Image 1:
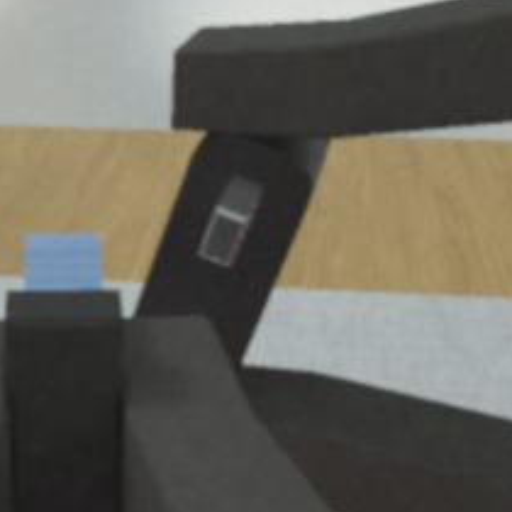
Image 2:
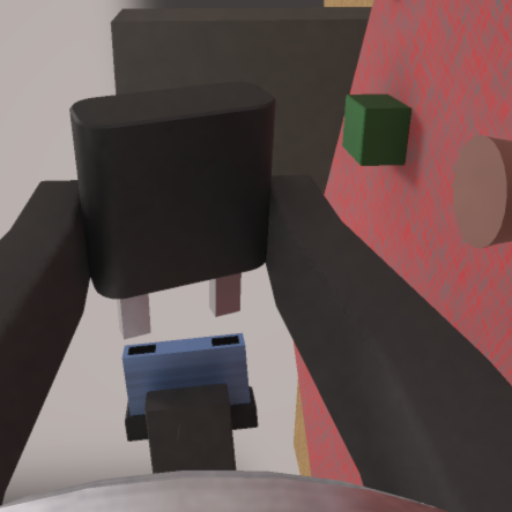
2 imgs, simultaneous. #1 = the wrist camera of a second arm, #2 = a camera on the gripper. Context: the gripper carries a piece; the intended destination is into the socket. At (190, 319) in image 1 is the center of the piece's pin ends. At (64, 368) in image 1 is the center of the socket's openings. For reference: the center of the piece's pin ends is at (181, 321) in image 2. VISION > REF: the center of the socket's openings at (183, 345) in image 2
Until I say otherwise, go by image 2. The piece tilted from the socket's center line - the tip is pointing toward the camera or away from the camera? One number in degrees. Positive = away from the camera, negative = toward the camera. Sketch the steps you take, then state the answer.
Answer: If it were straight, the piece would be seen about 67° from end-on
It's seen about 51° from end-on
Its tail end leans 67 - 51 = 16° toward the camera, so its tip points away from the camera
So: +16

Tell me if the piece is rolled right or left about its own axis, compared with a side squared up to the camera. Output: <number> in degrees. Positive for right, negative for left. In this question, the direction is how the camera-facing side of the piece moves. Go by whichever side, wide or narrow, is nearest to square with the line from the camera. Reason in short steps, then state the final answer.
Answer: Across its tip, its midline runs from (121, 335) to (236, 307)
Square to the camera, that would run from (119, 323) to (241, 319)
So it's rolled about 18° right
So: +18

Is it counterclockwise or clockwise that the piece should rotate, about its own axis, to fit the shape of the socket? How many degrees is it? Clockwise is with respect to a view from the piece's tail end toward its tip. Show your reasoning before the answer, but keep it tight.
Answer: Across its tip, its midline runs from (121, 335) to (236, 307)
Matched to the socket, that would run from (119, 323) to (241, 319)
So it's rolled about 18° counterclockwise
So: Clockwise, 18°

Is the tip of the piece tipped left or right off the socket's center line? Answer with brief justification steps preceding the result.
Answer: Tip at (181, 321)
50 mm back along its center line: (175, 116)
If it were straight, that would be at (156, 104)
The difference has a component of 16.8 px right
At about 4.98 px/mm, that's 16.8 / 4.98 = 3.4 mm
Its tail end leans asin(3.4 / 50) = 4° that way, so its tip points left
So: Left

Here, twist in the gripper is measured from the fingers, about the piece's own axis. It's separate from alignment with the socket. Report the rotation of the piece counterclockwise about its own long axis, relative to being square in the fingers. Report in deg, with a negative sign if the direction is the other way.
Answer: +18

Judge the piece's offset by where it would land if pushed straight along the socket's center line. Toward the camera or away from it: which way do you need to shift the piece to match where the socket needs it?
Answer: Away

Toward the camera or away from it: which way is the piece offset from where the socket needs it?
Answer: Toward
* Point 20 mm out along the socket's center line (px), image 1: (63, 293)
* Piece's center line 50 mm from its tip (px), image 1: (246, 206)
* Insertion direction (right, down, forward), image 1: [0.05, 0.51, -0.86]
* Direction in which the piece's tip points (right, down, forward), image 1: [-0.21, 0.43, -0.88]
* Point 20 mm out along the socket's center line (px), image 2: (175, 273)
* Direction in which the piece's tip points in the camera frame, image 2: [-0.01, 0.86, 0.52]
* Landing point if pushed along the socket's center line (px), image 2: (186, 373)
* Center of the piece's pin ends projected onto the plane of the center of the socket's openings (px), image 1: (201, 371)
